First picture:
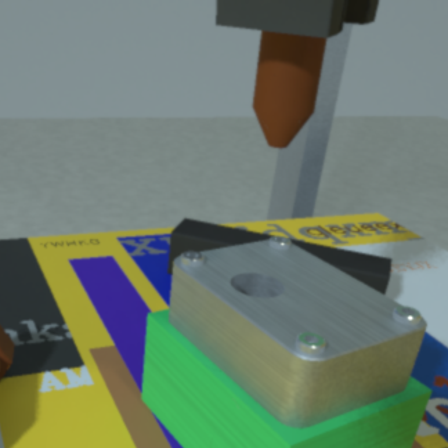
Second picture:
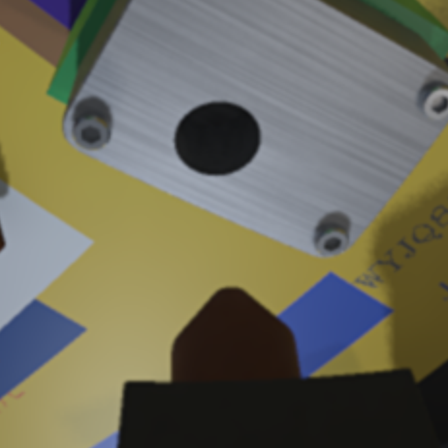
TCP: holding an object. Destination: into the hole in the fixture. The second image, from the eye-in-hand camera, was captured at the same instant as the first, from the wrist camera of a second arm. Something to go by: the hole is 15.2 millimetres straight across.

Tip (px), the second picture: (230, 299)
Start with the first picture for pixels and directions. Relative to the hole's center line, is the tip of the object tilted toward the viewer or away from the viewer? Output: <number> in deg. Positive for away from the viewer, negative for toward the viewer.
3
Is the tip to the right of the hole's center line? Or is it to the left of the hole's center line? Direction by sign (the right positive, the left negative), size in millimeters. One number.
-1
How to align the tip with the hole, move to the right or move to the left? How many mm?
Right, 1 mm
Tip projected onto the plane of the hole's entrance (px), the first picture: (253, 286)
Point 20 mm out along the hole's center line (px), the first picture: (269, 216)
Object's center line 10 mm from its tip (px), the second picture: (234, 358)
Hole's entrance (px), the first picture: (257, 284)
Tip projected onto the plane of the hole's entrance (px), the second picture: (215, 147)
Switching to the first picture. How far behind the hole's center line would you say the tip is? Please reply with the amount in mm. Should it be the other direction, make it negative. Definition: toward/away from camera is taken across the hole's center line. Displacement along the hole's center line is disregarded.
-1
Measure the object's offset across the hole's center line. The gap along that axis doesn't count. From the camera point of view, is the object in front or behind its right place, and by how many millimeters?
In front, 1 mm
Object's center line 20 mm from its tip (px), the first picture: (290, 57)
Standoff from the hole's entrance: 39 mm
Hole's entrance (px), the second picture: (217, 139)
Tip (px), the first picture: (277, 145)
